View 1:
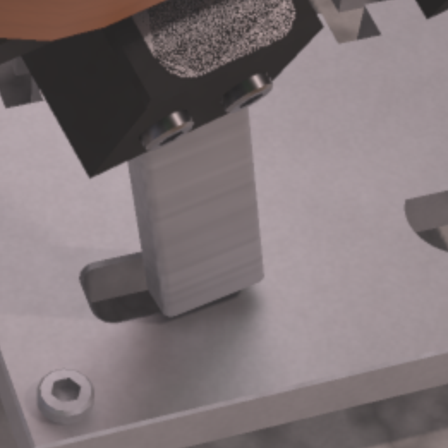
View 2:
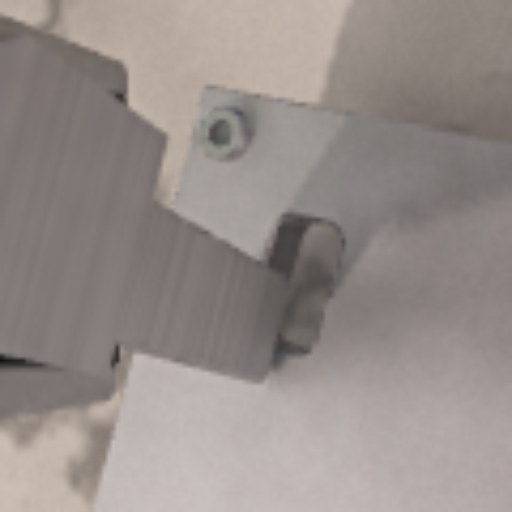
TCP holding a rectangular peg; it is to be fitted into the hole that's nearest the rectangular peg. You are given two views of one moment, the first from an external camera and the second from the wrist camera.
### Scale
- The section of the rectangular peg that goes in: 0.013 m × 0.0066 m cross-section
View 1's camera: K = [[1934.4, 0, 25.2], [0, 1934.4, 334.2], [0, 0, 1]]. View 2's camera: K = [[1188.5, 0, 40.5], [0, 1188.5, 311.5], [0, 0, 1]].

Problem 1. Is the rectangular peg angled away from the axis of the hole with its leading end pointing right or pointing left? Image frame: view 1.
Right
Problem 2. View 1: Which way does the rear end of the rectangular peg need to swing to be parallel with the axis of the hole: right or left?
Right
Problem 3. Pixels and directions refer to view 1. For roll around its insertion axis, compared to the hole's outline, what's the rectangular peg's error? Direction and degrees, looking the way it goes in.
Counterclockwise 5°
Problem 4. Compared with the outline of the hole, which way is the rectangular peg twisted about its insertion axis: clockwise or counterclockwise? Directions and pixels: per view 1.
It's twisted counterclockwise.
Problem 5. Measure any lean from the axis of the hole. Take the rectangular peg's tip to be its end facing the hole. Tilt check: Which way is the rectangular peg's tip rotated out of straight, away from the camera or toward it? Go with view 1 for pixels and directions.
The tip is rotated 4° toward the camera.
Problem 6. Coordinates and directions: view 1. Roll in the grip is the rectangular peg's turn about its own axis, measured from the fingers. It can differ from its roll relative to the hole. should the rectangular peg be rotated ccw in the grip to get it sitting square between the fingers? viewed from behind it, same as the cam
yes
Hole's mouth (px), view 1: (149, 282)
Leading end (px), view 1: (205, 283)
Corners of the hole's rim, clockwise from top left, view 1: (79, 269), (195, 243), (219, 296), (101, 323)
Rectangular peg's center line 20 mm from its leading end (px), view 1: (190, 159)
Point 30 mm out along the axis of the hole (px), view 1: (170, 108)
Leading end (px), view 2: (252, 326)
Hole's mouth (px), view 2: (293, 283)
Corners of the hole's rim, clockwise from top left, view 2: (279, 212), (344, 229), (308, 356), (245, 335)
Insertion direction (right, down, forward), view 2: [0.63, 0.05, 0.78]
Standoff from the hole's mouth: 1.3 mm
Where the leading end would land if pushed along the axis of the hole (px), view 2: (258, 326)
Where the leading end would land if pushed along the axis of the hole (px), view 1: (204, 290)
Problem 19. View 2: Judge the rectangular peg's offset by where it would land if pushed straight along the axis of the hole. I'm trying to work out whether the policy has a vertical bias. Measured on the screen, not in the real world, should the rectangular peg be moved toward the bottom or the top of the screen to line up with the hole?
Top
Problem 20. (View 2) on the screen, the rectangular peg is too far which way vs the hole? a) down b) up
a
